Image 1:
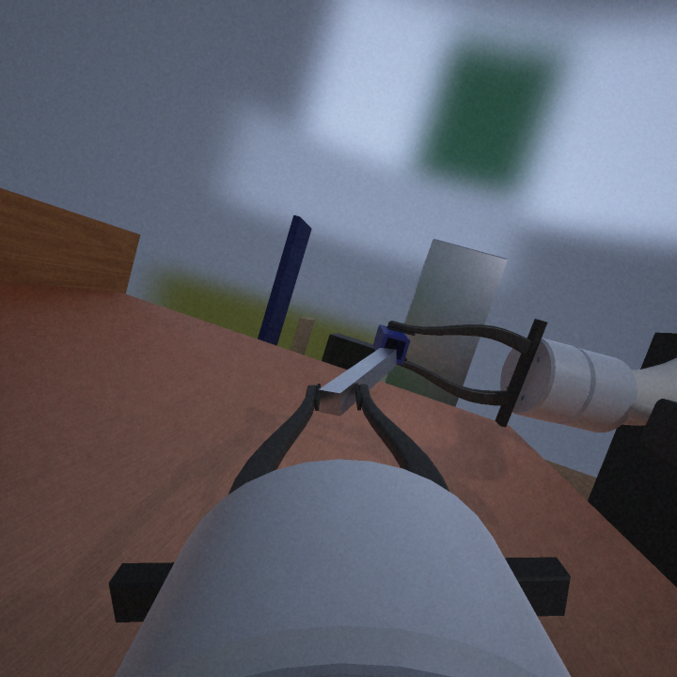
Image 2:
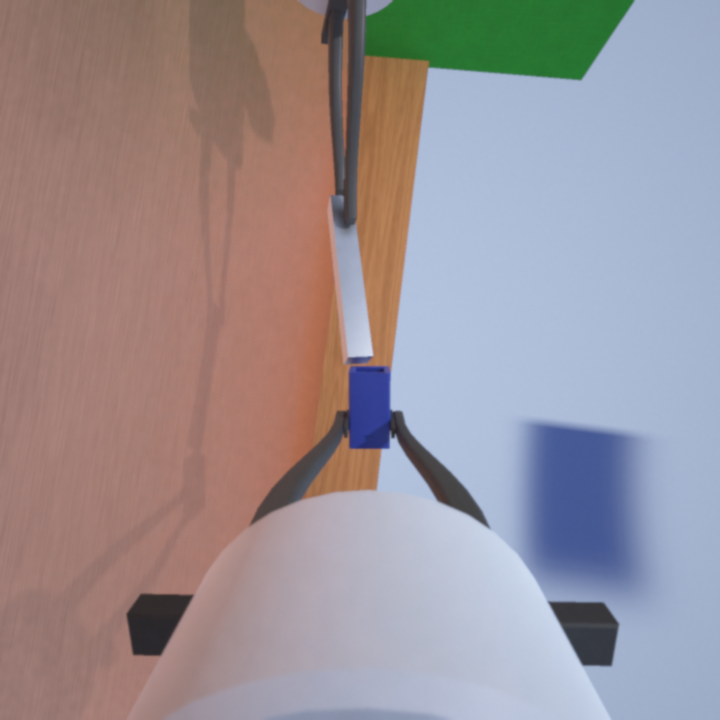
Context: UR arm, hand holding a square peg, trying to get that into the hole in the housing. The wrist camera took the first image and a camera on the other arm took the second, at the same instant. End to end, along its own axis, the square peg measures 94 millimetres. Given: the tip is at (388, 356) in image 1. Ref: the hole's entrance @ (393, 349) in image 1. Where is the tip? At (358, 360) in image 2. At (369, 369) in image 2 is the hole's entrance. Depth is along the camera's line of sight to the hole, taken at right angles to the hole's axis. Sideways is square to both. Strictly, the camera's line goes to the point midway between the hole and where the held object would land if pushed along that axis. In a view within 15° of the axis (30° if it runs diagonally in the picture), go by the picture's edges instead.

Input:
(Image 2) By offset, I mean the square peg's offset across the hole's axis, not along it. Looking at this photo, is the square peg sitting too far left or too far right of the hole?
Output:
It's sitting too far left.
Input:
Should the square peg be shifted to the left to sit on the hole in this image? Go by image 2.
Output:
No
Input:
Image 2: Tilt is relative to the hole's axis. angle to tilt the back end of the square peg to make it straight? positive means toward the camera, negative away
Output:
+26°
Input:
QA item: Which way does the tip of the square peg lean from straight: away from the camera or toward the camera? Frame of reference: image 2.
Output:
The tip leans 26° toward the camera.
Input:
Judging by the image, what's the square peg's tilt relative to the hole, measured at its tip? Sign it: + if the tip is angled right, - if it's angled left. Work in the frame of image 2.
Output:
7°
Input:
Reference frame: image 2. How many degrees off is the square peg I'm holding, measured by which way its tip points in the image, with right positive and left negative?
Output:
7°
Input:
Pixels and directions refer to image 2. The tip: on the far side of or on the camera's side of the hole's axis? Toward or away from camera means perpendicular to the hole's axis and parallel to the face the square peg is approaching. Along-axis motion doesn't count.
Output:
far side
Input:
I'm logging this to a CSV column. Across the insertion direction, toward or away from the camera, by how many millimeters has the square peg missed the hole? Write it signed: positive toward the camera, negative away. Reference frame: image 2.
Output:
-3
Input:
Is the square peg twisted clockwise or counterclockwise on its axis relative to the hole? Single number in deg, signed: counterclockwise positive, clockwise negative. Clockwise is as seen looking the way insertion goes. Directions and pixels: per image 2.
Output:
16
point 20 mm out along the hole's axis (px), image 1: (398, 356)
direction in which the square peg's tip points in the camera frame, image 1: [0.44, -0.21, 0.87]
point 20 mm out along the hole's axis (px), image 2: (369, 328)
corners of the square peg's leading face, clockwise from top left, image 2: (348, 357), (373, 356), (367, 363), (343, 364)
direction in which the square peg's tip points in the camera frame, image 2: [0.11, 0.95, -0.29]
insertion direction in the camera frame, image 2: [0.00, 0.99, 0.16]
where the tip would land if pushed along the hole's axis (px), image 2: (358, 368)
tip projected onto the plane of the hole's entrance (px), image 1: (387, 355)
